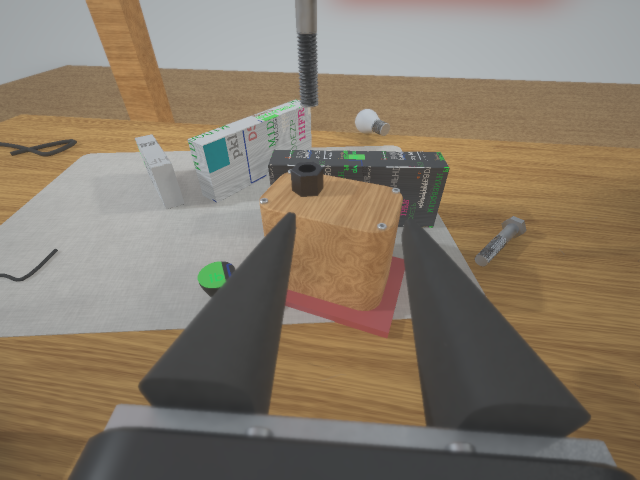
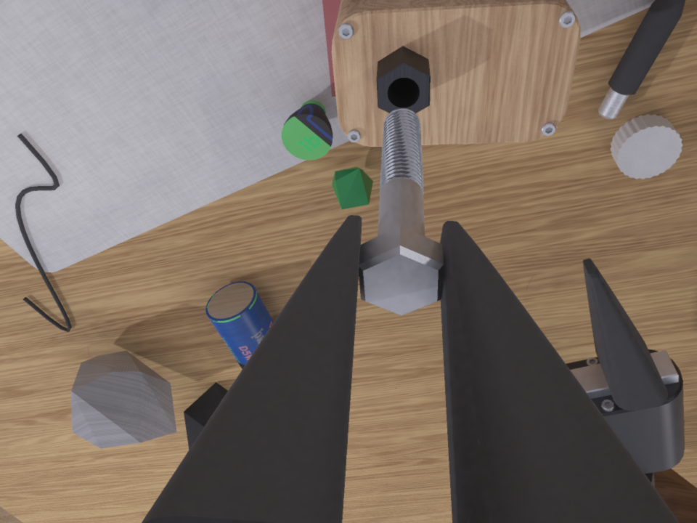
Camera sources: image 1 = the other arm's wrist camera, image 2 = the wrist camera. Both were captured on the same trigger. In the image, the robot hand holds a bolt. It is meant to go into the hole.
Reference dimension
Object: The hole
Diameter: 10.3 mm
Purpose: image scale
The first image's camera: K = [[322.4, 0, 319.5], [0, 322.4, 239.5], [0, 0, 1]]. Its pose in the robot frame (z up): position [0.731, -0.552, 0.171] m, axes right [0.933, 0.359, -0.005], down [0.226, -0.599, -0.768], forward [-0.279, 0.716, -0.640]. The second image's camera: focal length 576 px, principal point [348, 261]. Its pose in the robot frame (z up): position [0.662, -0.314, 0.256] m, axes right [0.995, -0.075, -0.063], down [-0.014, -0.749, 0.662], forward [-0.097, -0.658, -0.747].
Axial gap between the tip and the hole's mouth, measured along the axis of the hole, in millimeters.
34 mm
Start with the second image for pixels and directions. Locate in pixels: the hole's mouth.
[403, 93]
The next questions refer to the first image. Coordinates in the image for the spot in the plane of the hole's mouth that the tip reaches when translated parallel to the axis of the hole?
[310, 163]
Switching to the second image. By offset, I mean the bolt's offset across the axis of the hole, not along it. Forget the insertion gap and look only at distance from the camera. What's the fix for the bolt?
Move it away from the camera.
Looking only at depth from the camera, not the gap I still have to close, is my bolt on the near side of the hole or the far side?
It's on the near side.
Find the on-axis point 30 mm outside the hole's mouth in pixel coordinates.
[404, 140]
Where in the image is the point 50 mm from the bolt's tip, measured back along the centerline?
[401, 244]
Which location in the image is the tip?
[402, 124]
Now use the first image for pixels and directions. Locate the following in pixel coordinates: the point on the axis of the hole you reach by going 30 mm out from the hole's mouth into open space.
[305, 116]
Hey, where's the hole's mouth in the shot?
[307, 168]
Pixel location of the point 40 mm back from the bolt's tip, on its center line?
[306, 13]
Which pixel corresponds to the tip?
[309, 104]
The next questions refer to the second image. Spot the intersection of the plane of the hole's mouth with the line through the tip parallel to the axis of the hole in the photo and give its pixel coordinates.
[401, 72]
